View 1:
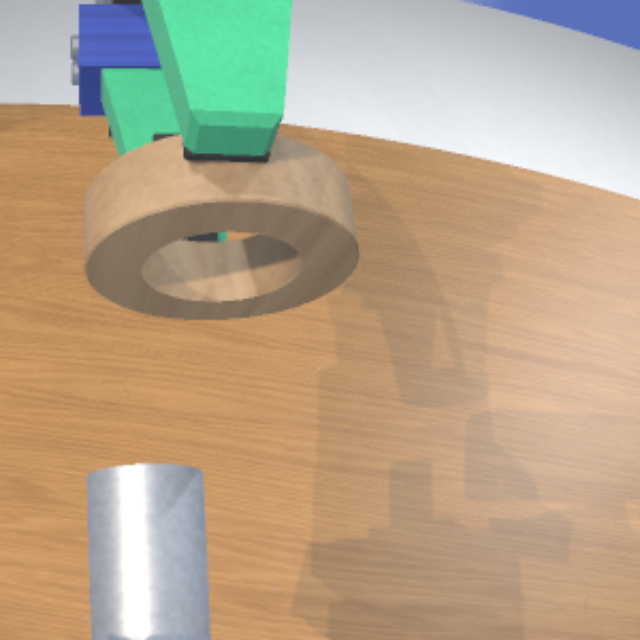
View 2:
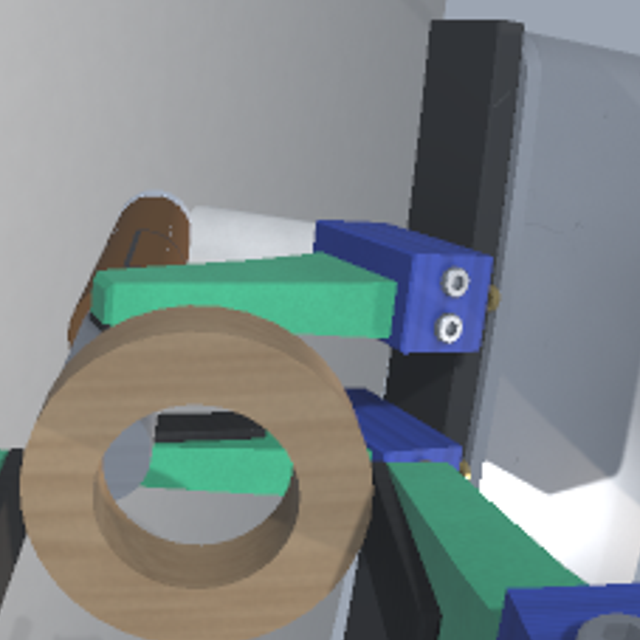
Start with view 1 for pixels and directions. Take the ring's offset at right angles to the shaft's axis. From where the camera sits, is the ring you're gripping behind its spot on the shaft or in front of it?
In front

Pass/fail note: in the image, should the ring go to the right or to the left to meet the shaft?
To the left

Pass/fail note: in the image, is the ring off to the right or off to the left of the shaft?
Off to the right
